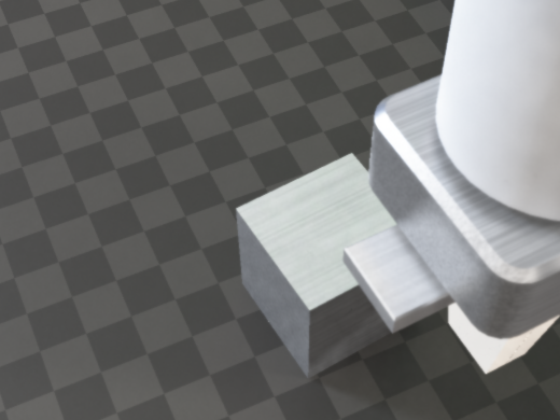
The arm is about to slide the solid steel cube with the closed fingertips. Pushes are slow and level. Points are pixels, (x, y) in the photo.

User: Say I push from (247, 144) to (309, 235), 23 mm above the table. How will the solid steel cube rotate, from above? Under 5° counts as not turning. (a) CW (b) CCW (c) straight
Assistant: c
